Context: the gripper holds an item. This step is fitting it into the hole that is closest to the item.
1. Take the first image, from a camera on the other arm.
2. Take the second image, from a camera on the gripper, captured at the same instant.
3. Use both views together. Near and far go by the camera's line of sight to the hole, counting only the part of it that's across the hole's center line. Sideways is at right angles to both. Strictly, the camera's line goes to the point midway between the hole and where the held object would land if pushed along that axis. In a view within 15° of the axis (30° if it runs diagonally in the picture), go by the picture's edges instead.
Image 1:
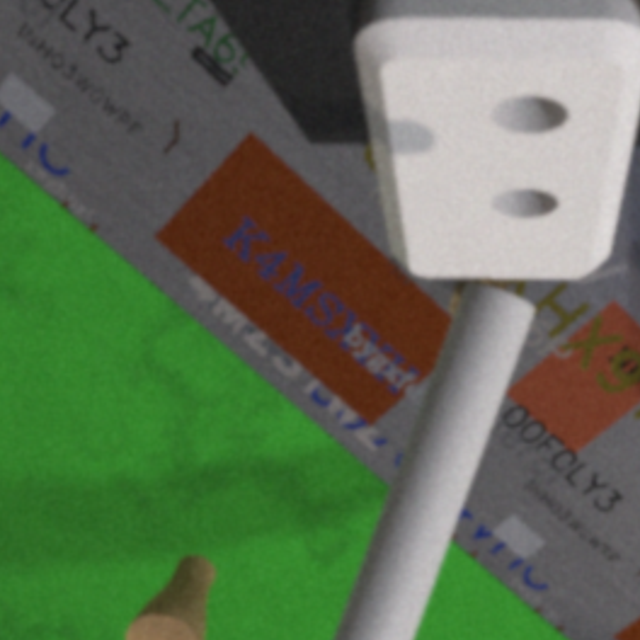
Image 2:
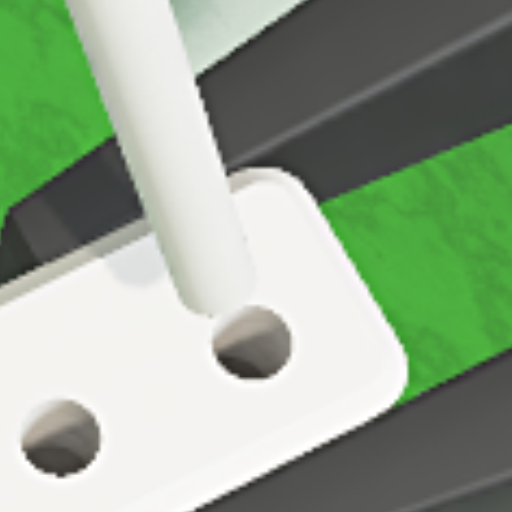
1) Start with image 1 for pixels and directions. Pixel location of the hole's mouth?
(529, 115)

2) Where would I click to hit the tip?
(500, 298)

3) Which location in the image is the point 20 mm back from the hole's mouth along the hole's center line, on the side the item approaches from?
(527, 321)

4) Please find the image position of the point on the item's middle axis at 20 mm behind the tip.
(424, 500)

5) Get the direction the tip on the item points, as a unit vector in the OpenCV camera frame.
[0.35, -0.94, 0.07]

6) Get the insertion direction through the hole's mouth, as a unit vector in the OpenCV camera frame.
[0.02, -0.98, 0.22]

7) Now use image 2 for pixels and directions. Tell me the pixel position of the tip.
(216, 282)

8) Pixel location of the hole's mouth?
(251, 342)

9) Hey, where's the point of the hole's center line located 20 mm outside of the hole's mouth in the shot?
(280, 270)

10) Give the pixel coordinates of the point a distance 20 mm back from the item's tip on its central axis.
(168, 147)

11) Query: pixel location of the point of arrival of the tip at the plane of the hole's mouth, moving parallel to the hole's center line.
(197, 339)

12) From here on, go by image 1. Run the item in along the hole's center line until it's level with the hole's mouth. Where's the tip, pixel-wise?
(502, 136)

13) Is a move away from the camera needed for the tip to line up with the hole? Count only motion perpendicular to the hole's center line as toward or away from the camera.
no

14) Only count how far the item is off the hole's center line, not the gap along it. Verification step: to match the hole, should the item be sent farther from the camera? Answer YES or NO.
NO

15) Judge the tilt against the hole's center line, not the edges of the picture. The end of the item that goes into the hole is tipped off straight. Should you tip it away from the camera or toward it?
away

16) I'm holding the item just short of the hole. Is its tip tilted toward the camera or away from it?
Toward the camera.

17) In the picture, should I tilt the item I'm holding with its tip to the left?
Yes

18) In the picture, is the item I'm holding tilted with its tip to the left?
No

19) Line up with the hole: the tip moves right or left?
right

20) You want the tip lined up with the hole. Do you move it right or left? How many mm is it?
right, 2 mm

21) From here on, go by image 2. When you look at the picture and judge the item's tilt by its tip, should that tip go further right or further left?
The tip should go further left.
